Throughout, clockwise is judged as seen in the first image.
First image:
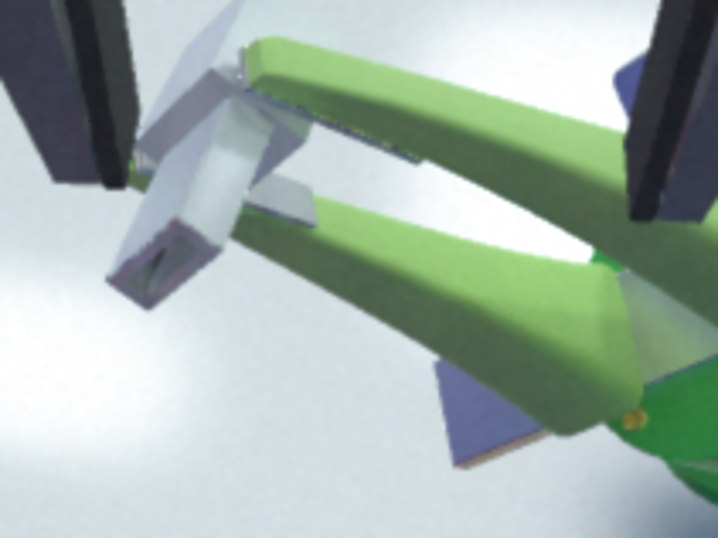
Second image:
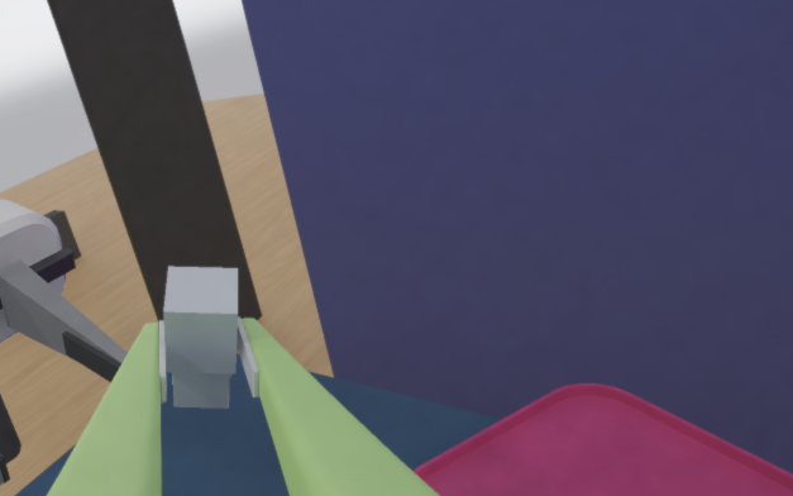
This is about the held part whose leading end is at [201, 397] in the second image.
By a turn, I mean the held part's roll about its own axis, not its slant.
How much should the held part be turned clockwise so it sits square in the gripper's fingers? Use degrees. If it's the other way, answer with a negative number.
6.2
